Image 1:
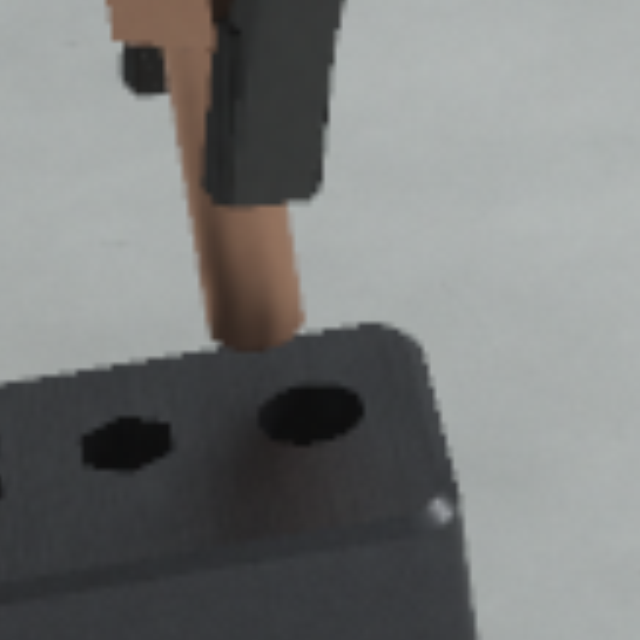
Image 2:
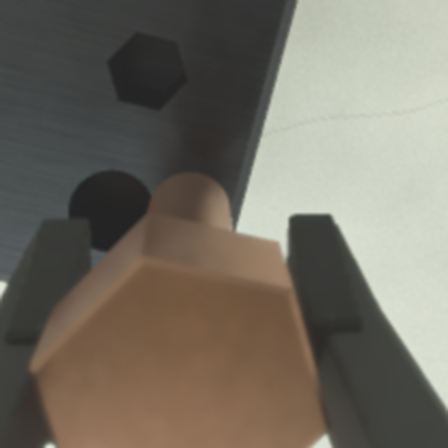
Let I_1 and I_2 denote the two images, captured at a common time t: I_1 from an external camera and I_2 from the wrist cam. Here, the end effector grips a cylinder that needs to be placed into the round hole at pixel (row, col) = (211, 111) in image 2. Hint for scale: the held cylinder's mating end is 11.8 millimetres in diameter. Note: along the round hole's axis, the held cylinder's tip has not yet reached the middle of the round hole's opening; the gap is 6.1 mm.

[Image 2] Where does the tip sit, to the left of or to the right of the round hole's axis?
right

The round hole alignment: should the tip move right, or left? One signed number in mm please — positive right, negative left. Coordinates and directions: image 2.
-11.4

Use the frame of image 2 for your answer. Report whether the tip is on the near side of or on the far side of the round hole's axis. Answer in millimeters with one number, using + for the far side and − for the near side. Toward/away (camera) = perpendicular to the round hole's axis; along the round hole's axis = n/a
-3.7

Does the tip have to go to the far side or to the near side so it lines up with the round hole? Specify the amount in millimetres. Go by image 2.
far side, 3.7 mm
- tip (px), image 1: (256, 328)
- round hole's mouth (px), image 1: (310, 413)
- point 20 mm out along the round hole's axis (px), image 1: (290, 273)
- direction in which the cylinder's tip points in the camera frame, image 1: [0.14, 0.81, 0.56]
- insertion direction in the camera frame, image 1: [0.13, 0.82, 0.56]
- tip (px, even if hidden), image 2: (189, 210)
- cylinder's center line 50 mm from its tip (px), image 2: (185, 351)
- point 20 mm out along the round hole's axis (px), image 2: (97, 253)
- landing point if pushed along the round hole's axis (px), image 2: (189, 199)
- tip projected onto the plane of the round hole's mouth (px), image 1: (263, 369)
